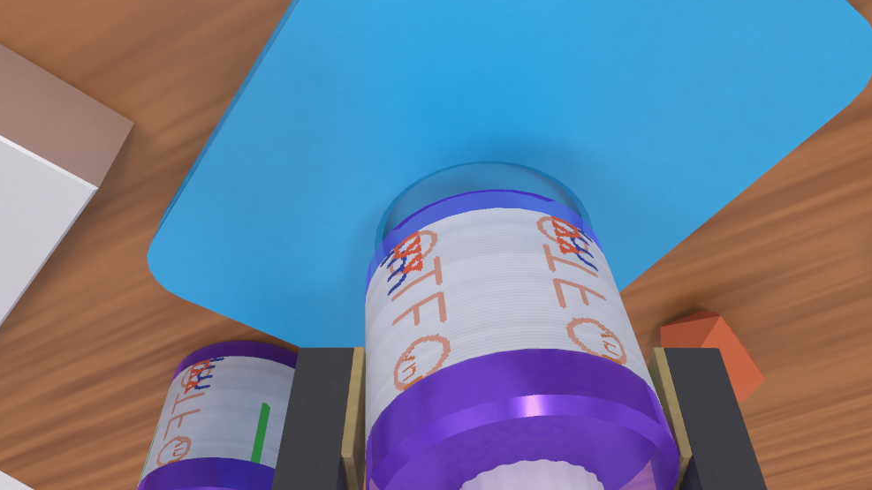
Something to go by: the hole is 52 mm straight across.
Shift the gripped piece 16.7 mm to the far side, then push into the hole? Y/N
No. Tilt the gripped piece's rear end 4 degrees left, pivoting on its leading end. Then make that move, and slide it straight in.
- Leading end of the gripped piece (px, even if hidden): [484, 279]
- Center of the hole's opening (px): [483, 250]
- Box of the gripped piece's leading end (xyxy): [375, 191, 592, 353]
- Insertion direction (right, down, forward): [-0.02, -0.66, 0.75]
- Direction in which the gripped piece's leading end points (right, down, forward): [-0.09, -0.64, 0.77]
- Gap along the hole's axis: 27.6 mm
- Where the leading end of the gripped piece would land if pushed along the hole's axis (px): [478, 199]
